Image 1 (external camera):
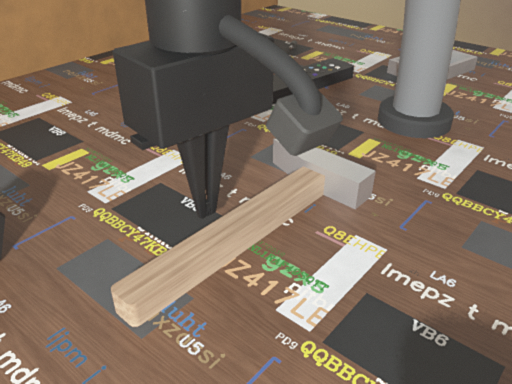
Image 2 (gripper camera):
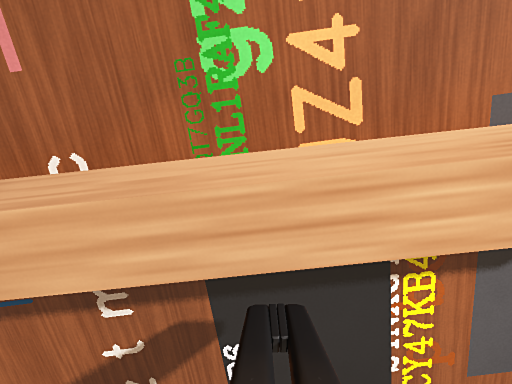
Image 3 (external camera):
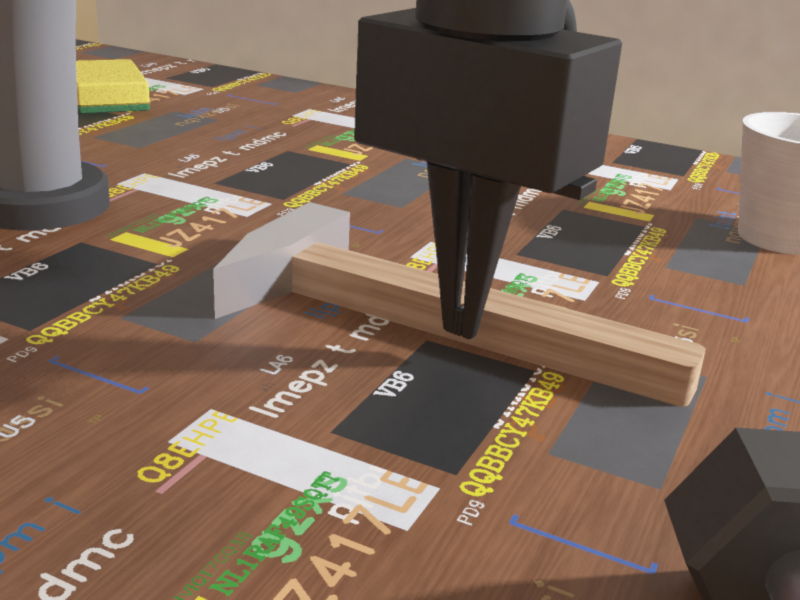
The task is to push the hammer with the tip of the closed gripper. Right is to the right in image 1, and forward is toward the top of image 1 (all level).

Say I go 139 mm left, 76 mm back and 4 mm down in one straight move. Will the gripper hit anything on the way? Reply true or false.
false
